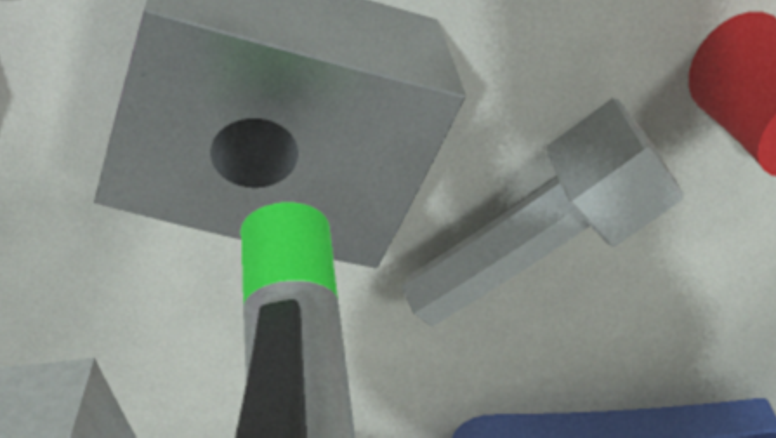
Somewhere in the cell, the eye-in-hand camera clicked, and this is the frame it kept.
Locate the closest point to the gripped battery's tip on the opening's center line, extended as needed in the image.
(252, 227)
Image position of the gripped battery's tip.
(285, 228)
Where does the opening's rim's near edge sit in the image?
(253, 118)
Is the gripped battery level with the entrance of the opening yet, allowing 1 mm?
no
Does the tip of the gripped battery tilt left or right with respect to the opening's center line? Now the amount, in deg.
2.3 deg left
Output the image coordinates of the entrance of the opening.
(254, 154)
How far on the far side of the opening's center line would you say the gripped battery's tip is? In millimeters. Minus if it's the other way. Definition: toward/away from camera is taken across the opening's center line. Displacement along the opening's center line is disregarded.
0.3
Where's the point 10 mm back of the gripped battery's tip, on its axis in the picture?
(288, 279)
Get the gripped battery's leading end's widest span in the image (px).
88
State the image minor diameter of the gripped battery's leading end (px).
54
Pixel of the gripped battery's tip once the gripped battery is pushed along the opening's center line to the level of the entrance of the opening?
(282, 155)
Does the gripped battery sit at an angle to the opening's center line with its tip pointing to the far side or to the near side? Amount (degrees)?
9.8 deg to the near side
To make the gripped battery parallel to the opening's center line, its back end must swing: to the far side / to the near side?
near side
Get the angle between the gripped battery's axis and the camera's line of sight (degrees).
51.8
